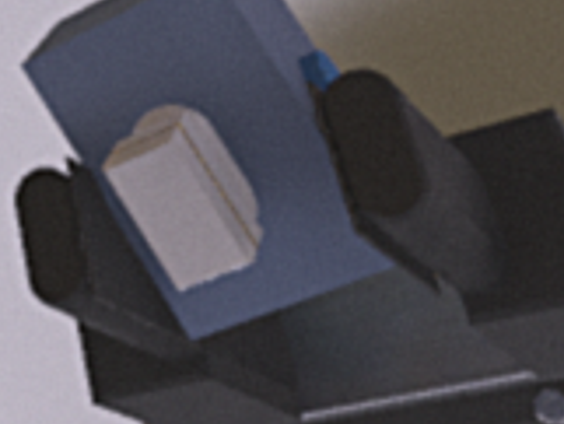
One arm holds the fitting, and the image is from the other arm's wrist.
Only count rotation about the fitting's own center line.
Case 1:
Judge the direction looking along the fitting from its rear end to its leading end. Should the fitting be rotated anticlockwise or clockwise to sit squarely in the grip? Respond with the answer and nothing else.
Anticlockwise

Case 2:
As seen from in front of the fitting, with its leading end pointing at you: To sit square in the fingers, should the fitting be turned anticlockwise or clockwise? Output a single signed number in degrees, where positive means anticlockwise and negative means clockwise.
-7
